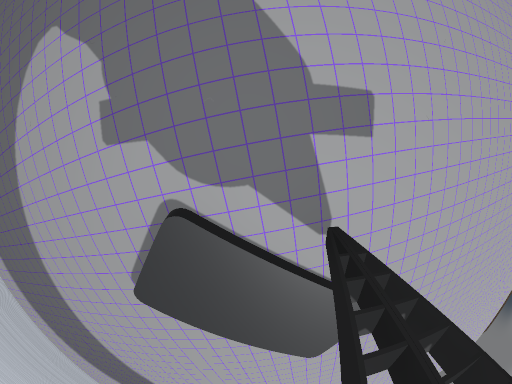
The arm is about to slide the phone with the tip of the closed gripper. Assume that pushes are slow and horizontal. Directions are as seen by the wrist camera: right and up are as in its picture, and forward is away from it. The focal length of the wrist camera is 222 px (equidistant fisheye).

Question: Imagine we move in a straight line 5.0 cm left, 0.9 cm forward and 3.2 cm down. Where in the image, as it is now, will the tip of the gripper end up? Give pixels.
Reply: (240, 285)

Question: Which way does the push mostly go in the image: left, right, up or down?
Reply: left

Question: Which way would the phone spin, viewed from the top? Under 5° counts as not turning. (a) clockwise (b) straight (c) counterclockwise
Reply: c

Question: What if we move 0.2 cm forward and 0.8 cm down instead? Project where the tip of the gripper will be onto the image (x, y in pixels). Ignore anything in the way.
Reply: (329, 248)
